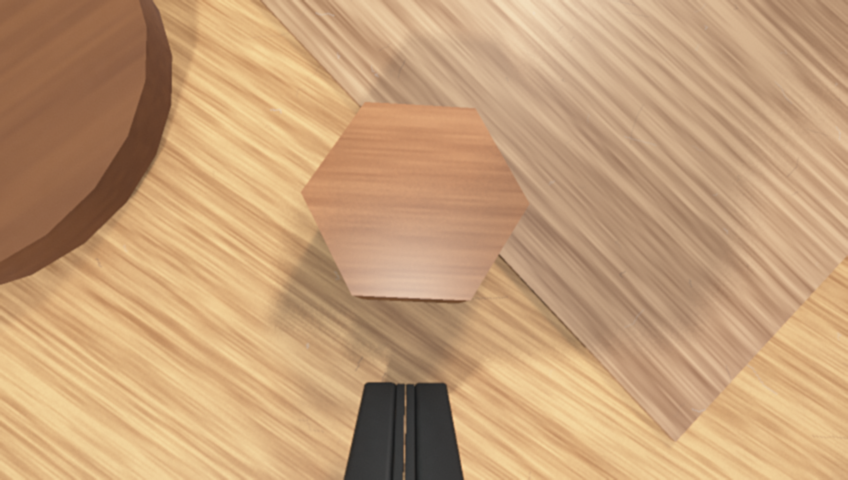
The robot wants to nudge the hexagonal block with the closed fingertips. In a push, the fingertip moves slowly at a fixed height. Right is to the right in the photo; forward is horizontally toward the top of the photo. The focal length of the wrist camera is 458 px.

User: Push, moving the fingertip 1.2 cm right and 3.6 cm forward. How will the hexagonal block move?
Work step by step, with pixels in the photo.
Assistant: The push goes from [405, 413] to [452, 269].
In the photo, it goes mostly up.
The center of mass is at [415, 211].
The push's line passes right of the center of mass.
Pushing up, right of the center of mass, turns it counterclockwise.
Answer: It slides, and turns counterclockwise by about 10° (seen from above).

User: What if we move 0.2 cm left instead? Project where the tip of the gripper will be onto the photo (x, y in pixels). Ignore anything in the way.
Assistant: [397, 413]
